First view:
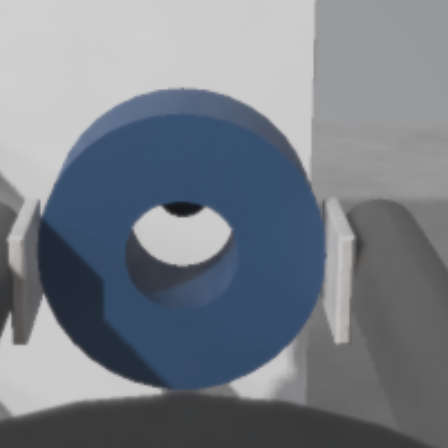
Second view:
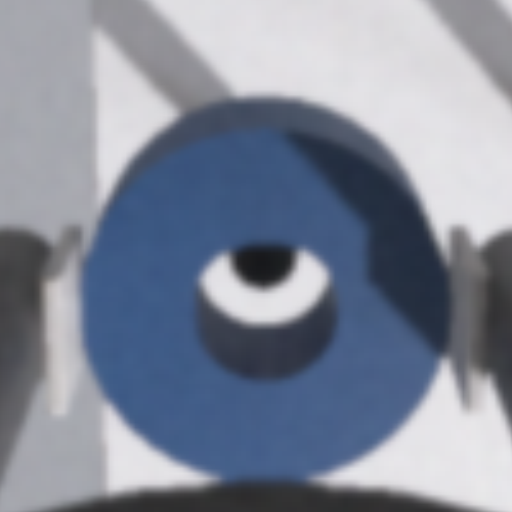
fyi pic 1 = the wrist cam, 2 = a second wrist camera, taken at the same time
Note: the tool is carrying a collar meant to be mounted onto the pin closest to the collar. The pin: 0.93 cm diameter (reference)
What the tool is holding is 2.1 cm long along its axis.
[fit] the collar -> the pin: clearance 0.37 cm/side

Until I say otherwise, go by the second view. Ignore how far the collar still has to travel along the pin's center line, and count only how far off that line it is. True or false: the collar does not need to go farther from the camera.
False
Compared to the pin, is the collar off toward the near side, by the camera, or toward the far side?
Toward the near side, 2.1 mm.
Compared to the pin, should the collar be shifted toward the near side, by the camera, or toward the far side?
Toward the far side, 2.1 mm.
